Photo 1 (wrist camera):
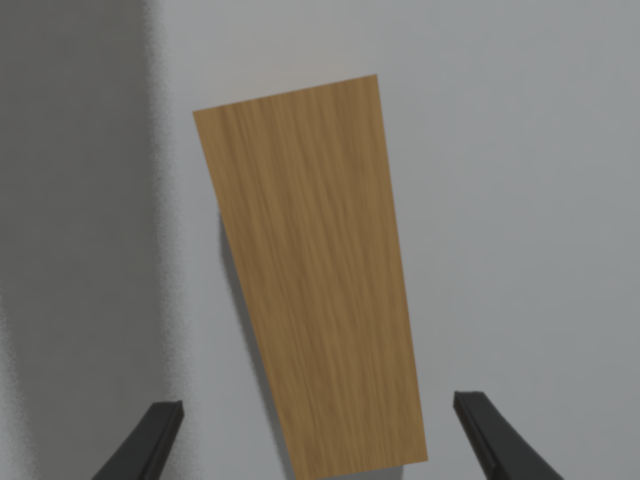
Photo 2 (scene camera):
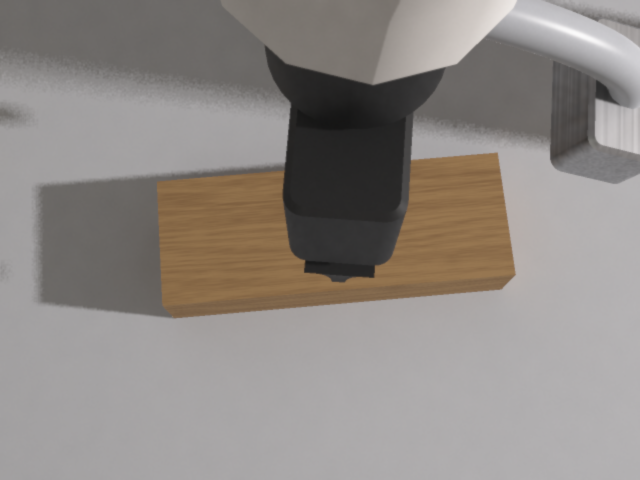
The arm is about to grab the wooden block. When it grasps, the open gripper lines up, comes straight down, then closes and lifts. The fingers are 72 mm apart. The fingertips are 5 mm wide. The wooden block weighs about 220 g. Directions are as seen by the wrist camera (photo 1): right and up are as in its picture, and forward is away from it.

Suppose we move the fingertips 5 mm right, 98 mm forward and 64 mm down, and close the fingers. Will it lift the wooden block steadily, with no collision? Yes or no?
No
